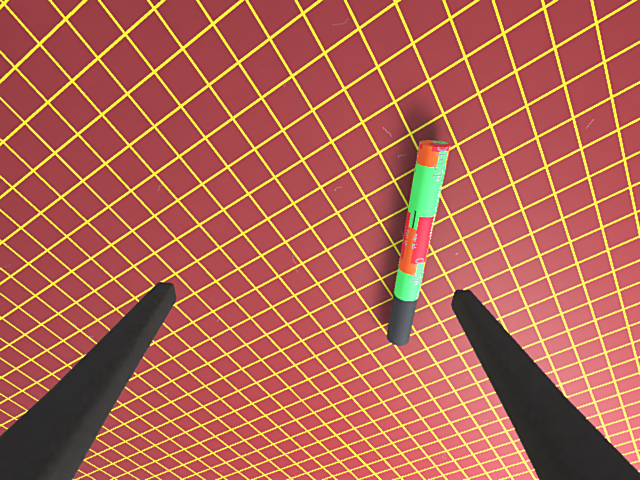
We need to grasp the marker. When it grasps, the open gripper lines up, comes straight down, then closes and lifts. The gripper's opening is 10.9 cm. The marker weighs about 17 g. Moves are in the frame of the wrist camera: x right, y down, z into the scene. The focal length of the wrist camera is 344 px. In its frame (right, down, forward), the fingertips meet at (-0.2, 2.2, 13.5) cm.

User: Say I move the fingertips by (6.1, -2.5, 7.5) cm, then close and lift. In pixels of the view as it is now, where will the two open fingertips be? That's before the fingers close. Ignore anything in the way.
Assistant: (326, 232) and (504, 237)

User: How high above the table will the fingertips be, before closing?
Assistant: 0.8 cm

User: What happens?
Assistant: It's held firmly, and lifts cleanly.

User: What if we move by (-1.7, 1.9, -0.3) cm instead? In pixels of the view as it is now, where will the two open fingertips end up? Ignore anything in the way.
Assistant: (128, 342) and (412, 348)

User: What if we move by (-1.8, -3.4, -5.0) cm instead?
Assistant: (16, 183) and (457, 195)

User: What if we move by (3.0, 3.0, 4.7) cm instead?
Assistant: (269, 335) and (475, 339)
